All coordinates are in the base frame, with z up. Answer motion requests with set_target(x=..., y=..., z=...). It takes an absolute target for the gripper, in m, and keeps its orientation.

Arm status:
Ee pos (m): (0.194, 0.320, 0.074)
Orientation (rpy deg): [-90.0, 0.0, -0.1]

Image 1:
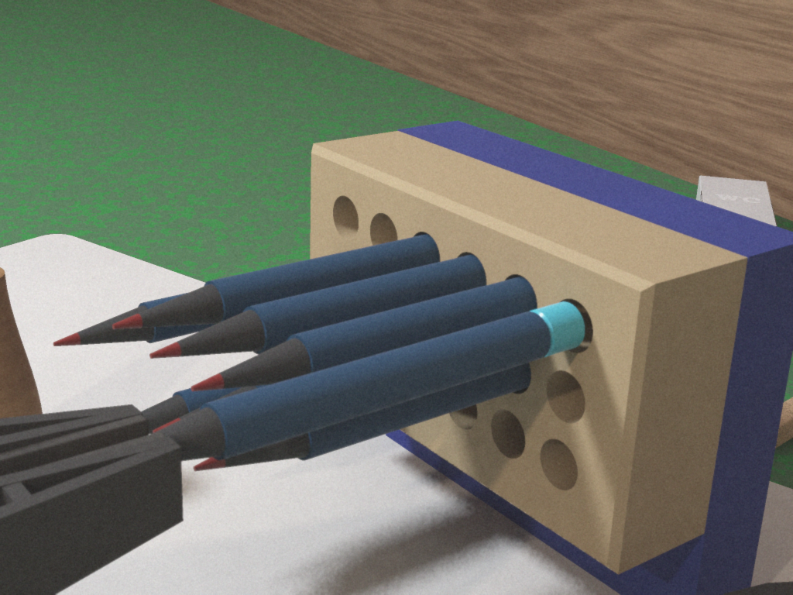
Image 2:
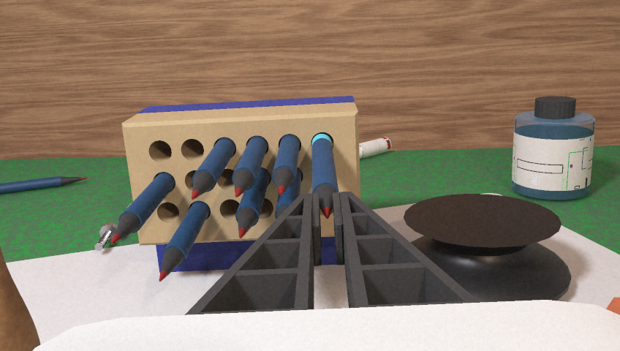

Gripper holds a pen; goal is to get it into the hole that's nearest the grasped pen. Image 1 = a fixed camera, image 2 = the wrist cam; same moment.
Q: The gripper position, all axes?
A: (0.194, 0.320, 0.074)
